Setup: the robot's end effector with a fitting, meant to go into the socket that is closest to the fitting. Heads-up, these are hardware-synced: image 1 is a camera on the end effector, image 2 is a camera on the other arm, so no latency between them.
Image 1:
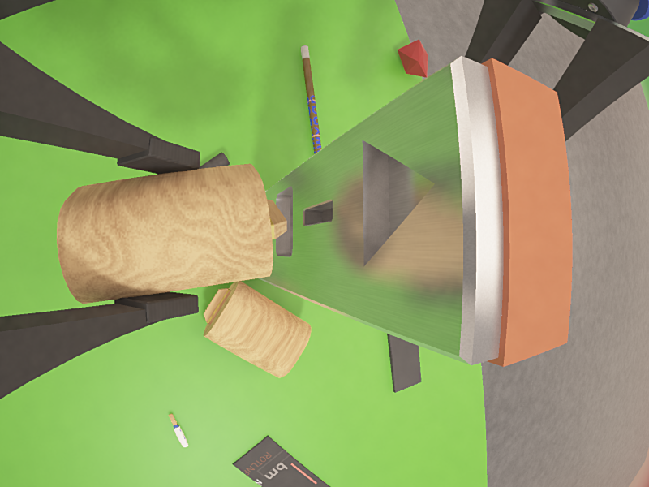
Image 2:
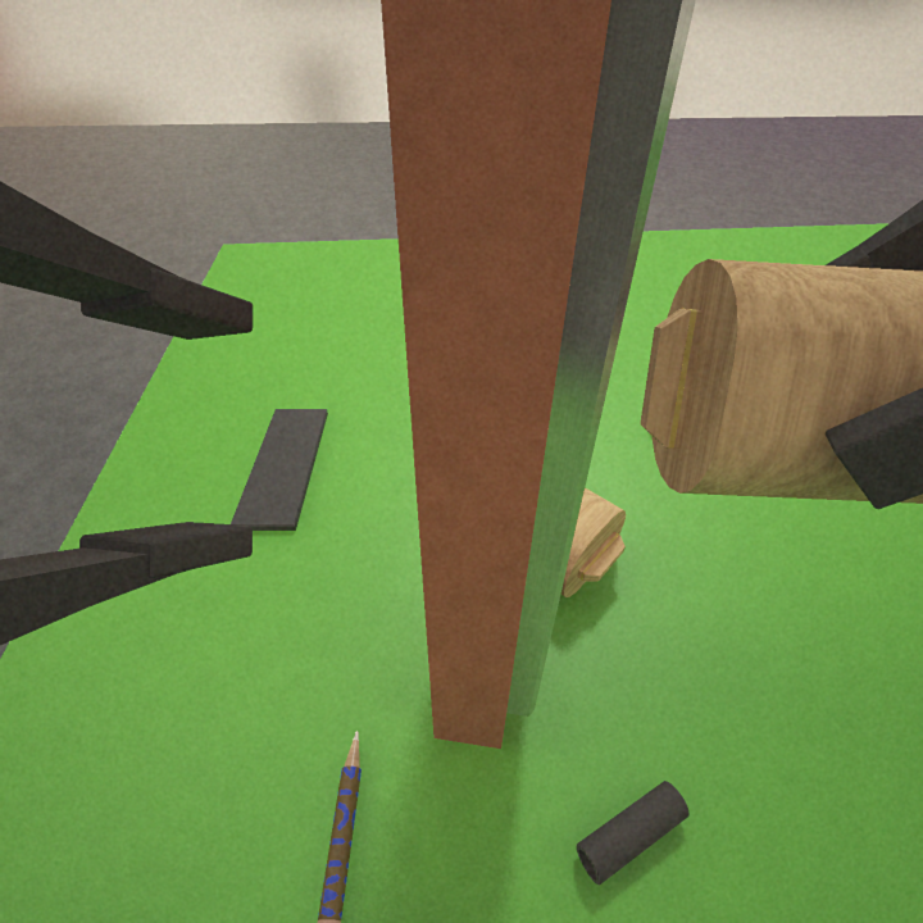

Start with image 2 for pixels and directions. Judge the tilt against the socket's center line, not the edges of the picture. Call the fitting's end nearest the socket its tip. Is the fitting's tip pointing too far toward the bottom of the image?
Yes

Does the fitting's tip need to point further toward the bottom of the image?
No

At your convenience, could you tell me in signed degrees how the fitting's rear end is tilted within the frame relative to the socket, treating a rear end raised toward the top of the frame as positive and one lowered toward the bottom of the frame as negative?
+2°

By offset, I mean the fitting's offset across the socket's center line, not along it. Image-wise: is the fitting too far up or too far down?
Too far down

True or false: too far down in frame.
True

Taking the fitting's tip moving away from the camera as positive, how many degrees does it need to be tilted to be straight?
8°

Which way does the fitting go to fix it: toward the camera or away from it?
Toward the camera, 3.3 mm.

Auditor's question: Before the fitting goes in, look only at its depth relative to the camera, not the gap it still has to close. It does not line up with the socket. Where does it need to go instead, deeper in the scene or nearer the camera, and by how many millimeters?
Nearer the camera, 3.3 mm
